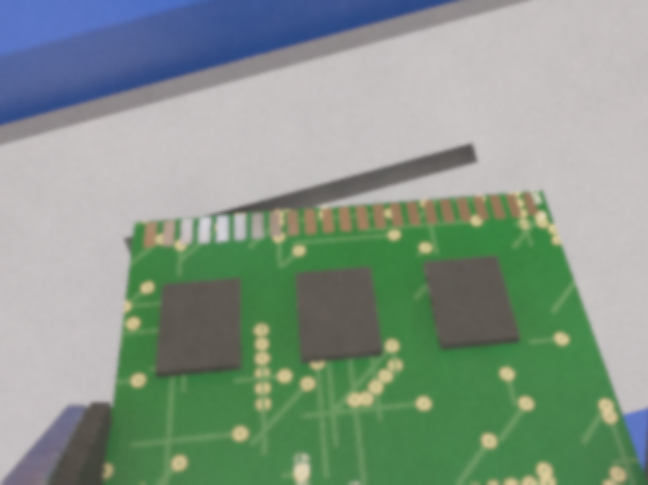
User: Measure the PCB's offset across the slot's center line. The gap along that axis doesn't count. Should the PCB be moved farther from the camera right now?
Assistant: Yes

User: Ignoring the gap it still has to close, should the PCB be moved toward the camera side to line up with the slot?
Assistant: No

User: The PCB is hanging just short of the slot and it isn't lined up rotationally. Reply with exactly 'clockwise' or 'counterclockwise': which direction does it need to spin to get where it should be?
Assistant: counterclockwise

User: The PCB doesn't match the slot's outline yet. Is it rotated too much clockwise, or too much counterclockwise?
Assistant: It's rotated too much clockwise.

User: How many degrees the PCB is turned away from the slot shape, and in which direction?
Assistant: 14° clockwise

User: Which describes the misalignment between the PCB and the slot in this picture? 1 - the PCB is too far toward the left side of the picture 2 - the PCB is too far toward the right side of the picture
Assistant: 2

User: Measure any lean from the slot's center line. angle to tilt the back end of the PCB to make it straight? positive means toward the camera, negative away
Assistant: +18°

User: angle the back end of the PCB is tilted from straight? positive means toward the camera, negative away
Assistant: -18°

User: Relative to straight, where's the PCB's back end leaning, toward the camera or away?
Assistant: It's leaning away from the camera.

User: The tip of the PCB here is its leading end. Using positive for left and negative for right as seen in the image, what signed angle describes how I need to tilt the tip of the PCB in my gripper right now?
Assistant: -2°

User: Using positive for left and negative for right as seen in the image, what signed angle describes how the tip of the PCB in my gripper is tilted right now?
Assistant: 2°

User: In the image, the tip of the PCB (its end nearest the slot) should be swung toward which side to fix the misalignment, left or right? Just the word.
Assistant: right
